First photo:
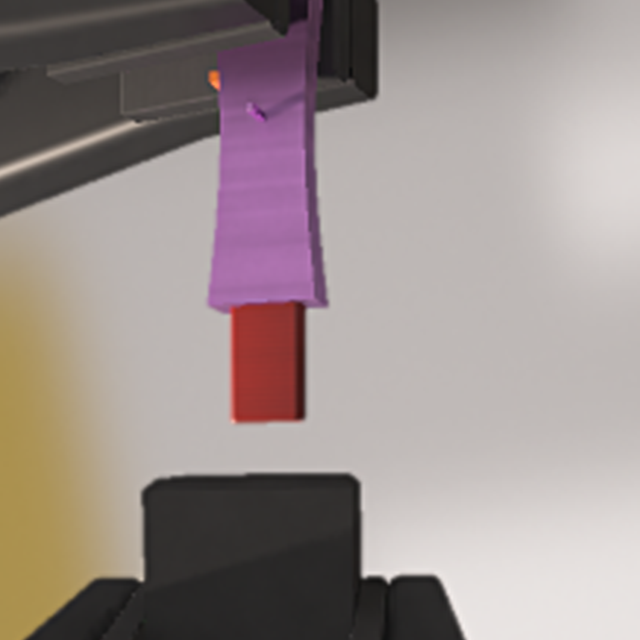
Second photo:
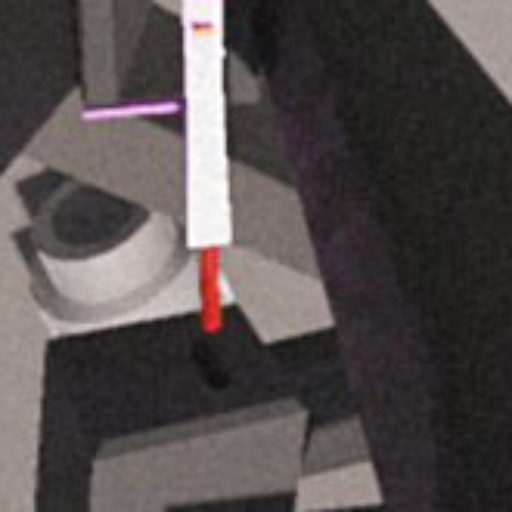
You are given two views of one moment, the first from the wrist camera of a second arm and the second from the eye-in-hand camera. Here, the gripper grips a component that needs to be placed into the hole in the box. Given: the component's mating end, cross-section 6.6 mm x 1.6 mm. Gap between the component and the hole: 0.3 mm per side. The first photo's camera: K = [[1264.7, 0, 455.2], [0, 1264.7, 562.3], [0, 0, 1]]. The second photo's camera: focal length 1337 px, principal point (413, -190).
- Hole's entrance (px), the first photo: (247, 476)
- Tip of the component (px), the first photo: (268, 422)
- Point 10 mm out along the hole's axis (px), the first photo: (245, 354)
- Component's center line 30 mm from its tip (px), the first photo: (267, 62)
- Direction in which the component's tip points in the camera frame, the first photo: [0.01, 1.00, -0.03]
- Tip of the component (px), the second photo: (209, 307)
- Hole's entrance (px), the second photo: (209, 364)
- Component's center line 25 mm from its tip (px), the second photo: (201, 51)
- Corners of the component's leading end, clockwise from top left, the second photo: (198, 286), (216, 284), (221, 329), (202, 331)
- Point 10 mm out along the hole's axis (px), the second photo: (218, 263)
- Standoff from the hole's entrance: 4.4 mm
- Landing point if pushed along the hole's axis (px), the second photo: (205, 351)
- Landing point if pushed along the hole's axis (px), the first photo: (269, 475)
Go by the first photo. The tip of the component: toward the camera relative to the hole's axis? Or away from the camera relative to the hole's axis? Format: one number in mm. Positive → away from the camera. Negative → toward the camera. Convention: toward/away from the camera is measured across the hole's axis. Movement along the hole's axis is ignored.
-0.5
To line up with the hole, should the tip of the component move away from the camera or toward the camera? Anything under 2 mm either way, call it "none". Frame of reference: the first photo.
none
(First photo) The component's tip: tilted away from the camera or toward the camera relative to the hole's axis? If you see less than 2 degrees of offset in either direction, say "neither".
Toward
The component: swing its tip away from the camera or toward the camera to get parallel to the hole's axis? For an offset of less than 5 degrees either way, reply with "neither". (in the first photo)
Away
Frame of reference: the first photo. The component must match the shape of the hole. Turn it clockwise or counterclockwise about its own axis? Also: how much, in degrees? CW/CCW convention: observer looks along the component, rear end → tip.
Counterclockwise, 16 degrees
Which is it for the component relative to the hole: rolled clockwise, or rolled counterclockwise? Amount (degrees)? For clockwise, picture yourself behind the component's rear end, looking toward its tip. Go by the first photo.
Clockwise, 16 degrees
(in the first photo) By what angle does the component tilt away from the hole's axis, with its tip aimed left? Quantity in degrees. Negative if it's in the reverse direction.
1
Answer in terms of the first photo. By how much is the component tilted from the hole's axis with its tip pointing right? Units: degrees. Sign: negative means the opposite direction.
-1
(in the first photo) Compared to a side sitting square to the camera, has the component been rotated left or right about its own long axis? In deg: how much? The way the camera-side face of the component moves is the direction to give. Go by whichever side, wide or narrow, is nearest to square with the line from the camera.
Left, 22 degrees
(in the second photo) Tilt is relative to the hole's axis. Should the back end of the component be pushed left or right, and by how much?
Right, 6°
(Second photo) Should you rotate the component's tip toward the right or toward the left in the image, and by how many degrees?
Toward the left, 6°
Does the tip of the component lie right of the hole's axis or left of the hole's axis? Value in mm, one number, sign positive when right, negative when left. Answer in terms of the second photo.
-0.4
